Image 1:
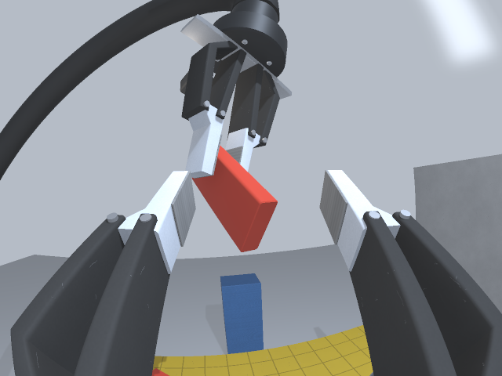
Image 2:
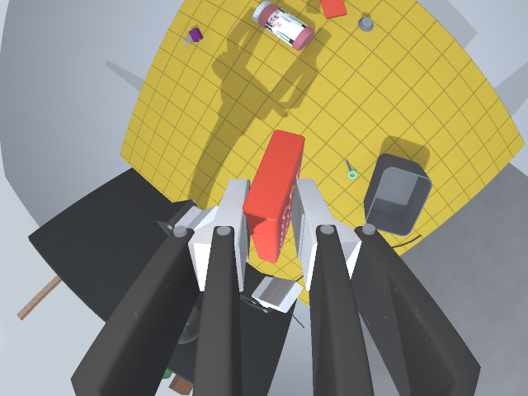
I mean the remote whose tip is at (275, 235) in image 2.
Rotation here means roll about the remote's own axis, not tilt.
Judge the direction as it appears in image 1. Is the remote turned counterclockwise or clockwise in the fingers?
counterclockwise
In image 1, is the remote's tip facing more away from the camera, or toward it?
toward
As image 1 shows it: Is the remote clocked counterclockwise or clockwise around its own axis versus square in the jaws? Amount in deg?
counterclockwise, 20 degrees
